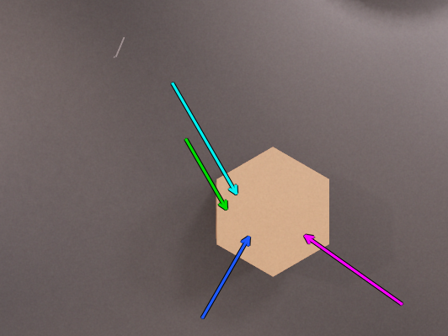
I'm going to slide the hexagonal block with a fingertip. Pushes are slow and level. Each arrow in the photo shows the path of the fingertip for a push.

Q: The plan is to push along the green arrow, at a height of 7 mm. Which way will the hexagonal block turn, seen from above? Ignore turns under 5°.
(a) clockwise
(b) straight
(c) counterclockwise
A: c
